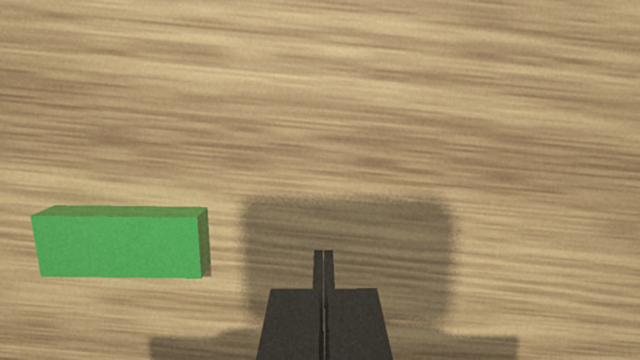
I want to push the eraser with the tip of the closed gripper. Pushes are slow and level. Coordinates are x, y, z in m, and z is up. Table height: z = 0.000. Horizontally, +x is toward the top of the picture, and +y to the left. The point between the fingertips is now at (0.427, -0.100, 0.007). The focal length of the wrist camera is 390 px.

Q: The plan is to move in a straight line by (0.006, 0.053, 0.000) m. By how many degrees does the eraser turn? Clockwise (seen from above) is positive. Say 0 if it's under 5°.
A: 0

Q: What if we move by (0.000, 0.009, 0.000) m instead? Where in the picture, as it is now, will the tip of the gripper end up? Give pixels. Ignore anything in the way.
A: (298, 265)
